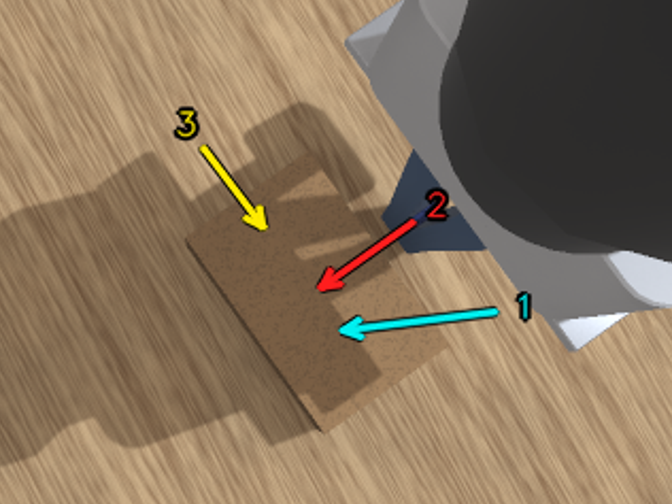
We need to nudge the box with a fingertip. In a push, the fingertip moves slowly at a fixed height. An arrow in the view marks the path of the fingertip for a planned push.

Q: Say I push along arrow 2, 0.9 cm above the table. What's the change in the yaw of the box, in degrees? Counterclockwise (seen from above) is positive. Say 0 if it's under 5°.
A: 0
